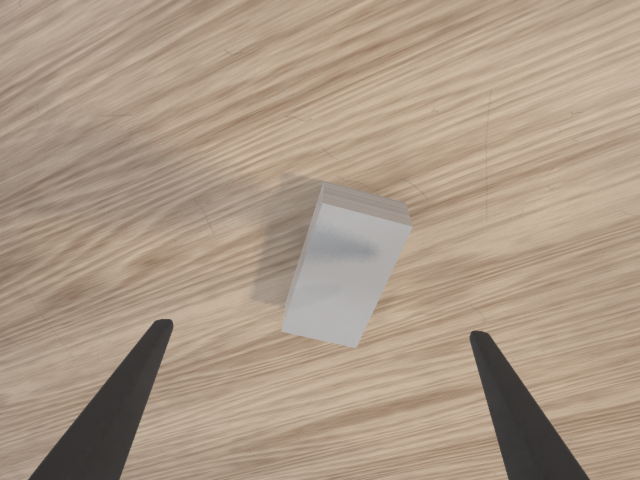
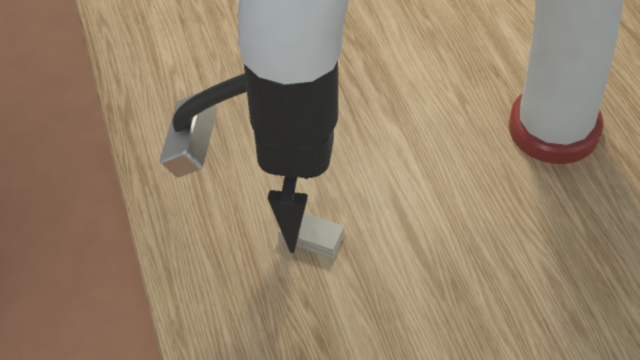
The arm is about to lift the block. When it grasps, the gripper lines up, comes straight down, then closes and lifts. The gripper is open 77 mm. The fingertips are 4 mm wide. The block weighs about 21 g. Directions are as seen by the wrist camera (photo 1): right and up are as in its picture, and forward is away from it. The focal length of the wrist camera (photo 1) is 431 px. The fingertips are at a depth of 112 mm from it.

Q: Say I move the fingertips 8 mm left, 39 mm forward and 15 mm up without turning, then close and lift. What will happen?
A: It's held firmly, and lifts cleanly.

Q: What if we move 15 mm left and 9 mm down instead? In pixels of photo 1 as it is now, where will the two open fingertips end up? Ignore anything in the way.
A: [115, 358] and [412, 370]

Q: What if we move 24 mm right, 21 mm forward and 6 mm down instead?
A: [274, 331] and [524, 340]

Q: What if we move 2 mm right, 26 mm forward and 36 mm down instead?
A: [206, 419] and [448, 429]

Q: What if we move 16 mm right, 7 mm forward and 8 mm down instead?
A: [241, 346] and [520, 357]

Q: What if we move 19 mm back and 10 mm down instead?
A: [144, 385] and [500, 399]

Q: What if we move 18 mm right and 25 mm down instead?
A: [244, 418] and [541, 430]

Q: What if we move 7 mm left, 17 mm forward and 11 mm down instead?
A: [169, 348] and [427, 358]

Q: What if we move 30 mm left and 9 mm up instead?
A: [59, 288] and [355, 299]
